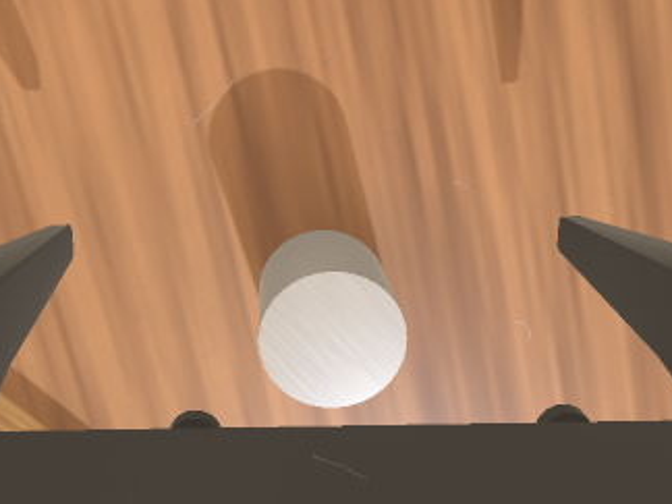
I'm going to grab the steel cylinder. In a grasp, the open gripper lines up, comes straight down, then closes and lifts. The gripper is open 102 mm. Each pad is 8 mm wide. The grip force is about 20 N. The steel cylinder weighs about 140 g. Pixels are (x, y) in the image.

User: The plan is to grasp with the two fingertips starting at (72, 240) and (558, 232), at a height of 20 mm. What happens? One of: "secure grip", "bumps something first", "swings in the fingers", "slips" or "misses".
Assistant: misses
